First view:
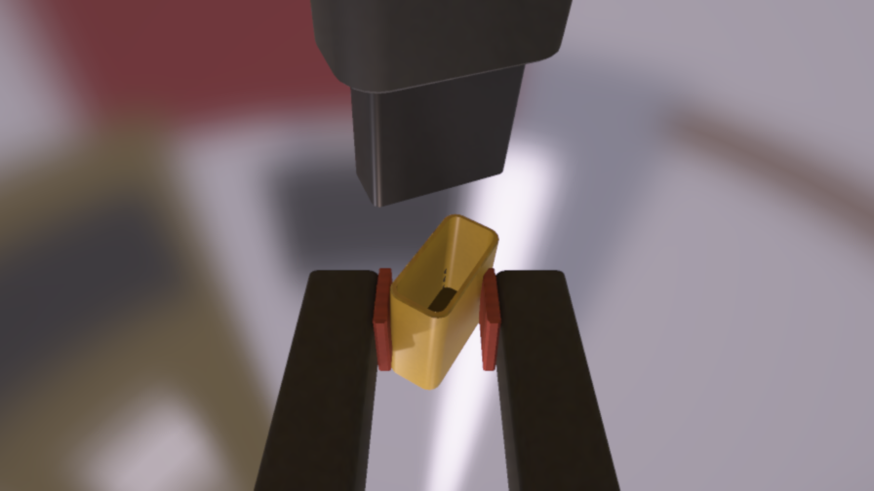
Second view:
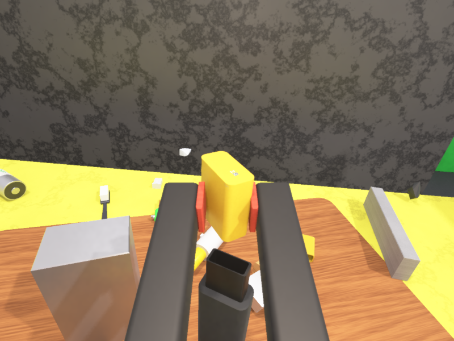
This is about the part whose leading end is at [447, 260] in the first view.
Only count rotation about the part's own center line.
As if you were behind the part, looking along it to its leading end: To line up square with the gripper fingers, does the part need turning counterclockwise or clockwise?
Clockwise

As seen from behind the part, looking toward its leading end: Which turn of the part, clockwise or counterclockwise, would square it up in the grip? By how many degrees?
Clockwise, 30 degrees

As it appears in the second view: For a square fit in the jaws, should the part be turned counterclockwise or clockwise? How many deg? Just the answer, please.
Clockwise, 30 degrees

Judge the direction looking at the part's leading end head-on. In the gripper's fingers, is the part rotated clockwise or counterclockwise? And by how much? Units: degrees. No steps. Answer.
Clockwise, 30 degrees
